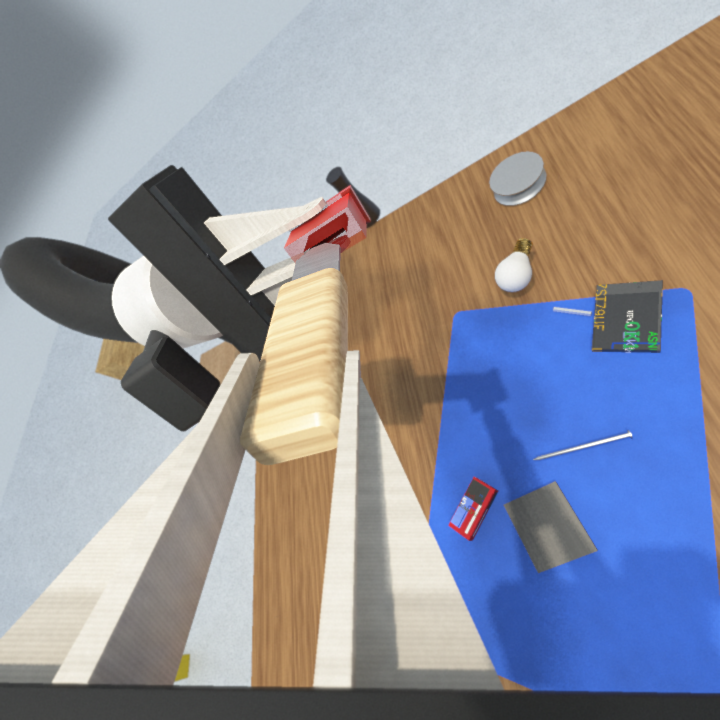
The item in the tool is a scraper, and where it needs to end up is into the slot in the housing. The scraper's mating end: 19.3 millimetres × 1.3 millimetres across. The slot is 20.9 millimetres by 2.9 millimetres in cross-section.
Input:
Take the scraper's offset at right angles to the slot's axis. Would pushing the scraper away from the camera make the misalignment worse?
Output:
Yes

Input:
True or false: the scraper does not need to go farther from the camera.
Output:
True

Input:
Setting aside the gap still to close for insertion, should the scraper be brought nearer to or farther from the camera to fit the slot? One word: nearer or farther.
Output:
nearer

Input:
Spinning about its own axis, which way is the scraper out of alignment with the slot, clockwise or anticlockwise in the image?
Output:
It's out clockwise.

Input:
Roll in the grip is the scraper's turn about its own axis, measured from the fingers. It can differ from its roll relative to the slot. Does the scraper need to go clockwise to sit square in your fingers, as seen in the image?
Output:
Yes

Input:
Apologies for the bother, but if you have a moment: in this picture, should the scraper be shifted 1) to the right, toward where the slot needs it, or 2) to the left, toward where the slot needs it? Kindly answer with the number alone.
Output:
1

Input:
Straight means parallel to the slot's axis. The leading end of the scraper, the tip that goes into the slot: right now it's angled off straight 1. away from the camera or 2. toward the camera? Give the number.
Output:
2

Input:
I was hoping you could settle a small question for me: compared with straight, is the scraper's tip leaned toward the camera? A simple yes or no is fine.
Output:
Yes

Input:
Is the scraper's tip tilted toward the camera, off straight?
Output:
Yes.

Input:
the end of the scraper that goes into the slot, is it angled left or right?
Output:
left

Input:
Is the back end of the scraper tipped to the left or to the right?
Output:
right

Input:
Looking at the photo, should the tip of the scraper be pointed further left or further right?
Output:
It should be pointed further right.
